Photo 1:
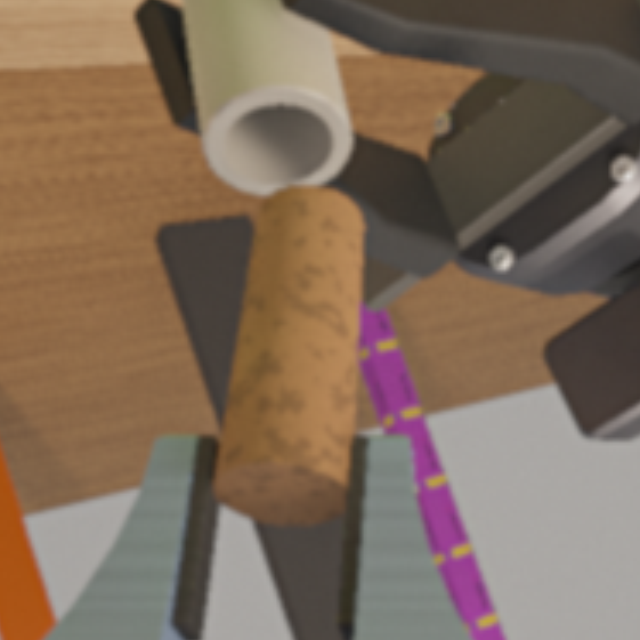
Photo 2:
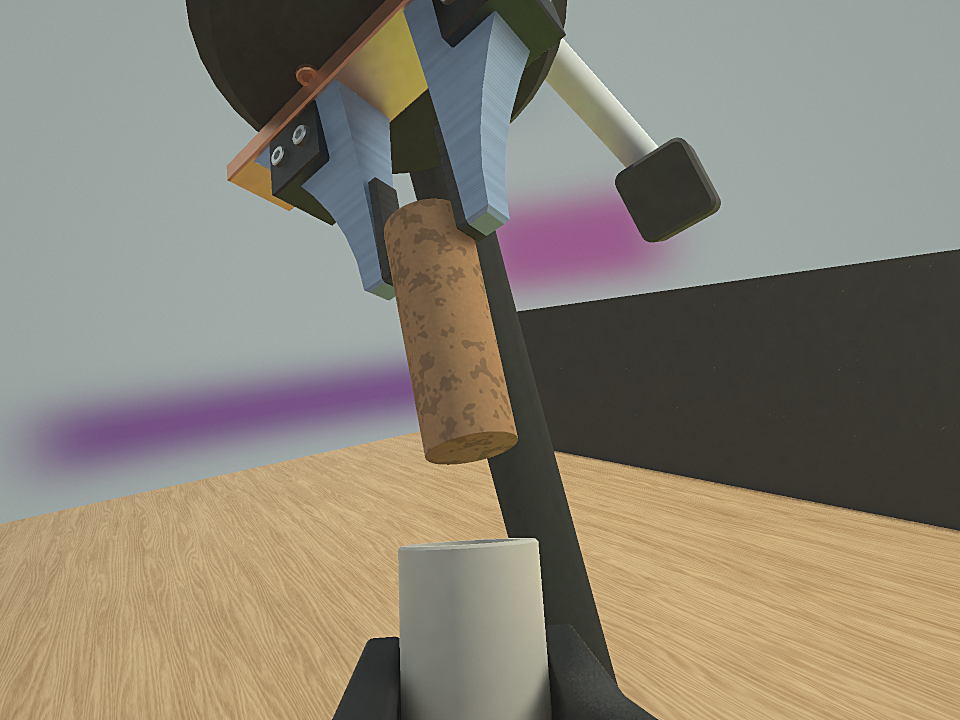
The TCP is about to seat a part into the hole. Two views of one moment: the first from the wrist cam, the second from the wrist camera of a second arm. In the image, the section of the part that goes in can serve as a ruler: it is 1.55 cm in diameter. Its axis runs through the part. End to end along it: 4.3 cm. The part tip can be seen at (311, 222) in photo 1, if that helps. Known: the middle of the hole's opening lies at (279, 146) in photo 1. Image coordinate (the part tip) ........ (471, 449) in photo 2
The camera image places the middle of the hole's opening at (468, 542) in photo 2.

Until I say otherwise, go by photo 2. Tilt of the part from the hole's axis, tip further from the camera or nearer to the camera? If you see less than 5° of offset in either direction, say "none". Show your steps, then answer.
If it were straight, the part would be seen about 97° from end-on
It's seen about 107° from end-on
Its rear end leans 107 - 97 = 10° further from the camera, so its tip points nearer to the camera
=> nearer
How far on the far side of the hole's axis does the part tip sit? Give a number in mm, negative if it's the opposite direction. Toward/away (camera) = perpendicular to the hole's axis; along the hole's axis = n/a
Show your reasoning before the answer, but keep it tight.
Photo 2: tip at (471, 449), hole at (468, 542)
Photo 1: tip at (311, 222), hole at (279, 146)
Let g be the gap along the axis, d the offset away from photo 2's camera, and s the offset to the right in photo 2
s ≈ 1.3 mm
In photo 2 it looks 13.8 mm out along the axis: 1.0 g + 0.03 d = 13.8
In photo 1 it looks 2.4 mm across the axis (right is positive): -0.65 d + 0.76 s = 2.4
Solving: g = 13.9 mm, d = -2.2 mm
=> -2.2
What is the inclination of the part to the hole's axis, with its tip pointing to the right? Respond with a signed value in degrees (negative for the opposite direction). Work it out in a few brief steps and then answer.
Tip at (471, 449)
30 mm back along its center line: (439, 288)
If it were straight, that would be at (462, 271)
The difference has a component of 24.3 px to the left
At about 5.77 px/mm, that's 24.3 / 5.77 = 4.2 mm
Its rear end leans asin(4.2 / 30) = 8° that way, so its tip points to the right
=> 8
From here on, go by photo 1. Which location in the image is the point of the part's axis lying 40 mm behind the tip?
(285, 471)
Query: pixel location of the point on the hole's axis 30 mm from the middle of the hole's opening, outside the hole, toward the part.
(310, 315)
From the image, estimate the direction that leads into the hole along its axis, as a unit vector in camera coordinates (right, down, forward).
[-0.22, -0.89, 0.40]
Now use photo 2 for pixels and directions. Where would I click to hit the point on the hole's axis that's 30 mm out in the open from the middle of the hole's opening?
(459, 353)
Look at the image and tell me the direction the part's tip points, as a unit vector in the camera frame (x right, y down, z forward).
[0.20, 0.88, -0.43]
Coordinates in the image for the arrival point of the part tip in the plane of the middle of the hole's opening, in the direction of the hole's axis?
(476, 542)
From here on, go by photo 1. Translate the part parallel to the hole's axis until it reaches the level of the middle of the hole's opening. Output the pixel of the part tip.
(296, 148)
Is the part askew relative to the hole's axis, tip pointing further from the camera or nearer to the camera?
further
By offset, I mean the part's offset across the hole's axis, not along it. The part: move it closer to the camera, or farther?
Closer
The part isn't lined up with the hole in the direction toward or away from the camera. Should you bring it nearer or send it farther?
Nearer
